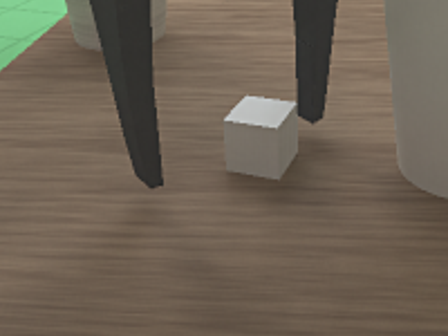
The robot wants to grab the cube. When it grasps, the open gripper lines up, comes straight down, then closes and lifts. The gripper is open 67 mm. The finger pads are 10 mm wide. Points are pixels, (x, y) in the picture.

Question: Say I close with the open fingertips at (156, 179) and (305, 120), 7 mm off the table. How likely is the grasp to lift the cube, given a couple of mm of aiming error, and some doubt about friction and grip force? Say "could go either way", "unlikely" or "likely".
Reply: could go either way
